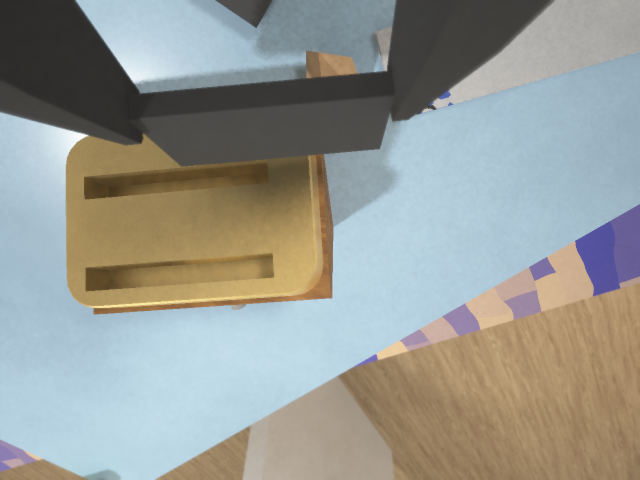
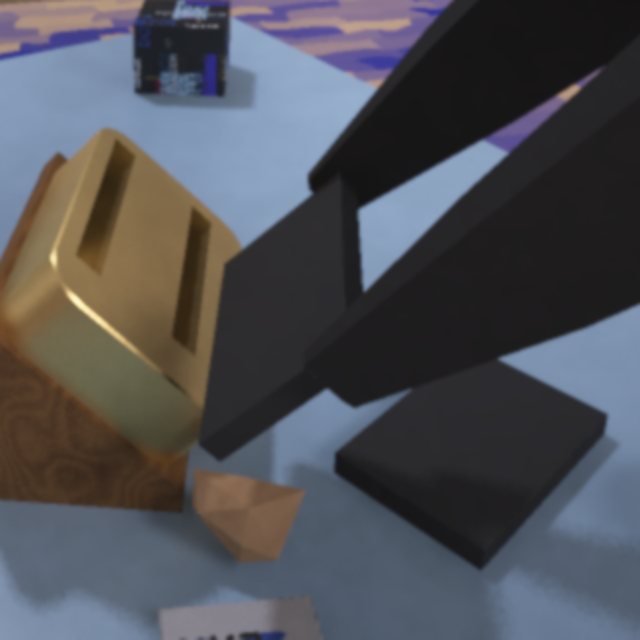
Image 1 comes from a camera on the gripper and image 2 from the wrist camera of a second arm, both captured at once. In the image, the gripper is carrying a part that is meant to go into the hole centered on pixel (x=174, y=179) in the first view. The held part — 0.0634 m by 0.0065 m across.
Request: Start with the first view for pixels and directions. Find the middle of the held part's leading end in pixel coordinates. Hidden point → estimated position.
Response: (279,148)
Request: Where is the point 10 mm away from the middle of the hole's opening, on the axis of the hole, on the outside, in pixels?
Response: (162,172)
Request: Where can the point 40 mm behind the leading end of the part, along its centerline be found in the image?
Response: (261,98)
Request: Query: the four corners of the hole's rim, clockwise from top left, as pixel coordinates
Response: (83,176), (267,159), (268,183), (84,199)
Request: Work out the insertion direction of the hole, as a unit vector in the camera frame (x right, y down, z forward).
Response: [0.10, 0.11, 0.99]
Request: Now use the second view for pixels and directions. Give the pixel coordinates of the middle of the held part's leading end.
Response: (221,352)
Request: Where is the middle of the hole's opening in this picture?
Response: (193,273)
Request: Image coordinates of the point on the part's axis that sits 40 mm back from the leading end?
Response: (345,259)
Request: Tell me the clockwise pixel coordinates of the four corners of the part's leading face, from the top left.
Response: (223,264), (240,279), (219,463), (197,445)
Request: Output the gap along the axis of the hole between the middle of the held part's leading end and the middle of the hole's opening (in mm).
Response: 9.4 mm
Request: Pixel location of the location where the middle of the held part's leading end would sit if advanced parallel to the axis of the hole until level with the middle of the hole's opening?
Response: (194,373)
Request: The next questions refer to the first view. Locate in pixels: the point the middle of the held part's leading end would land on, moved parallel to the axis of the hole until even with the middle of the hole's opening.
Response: (284,156)
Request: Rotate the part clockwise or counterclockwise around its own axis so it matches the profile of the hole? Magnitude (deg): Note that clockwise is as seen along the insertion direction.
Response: Clockwise, 1°
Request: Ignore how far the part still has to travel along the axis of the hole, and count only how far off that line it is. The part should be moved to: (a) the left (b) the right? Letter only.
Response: a
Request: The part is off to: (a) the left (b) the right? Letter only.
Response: b
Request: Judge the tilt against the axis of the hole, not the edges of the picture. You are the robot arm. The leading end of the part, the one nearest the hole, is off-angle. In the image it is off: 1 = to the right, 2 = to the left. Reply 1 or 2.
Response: 2
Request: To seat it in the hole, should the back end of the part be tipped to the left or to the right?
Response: left
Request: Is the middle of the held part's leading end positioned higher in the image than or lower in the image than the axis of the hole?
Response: Higher
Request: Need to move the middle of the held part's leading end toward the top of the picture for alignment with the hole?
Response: No
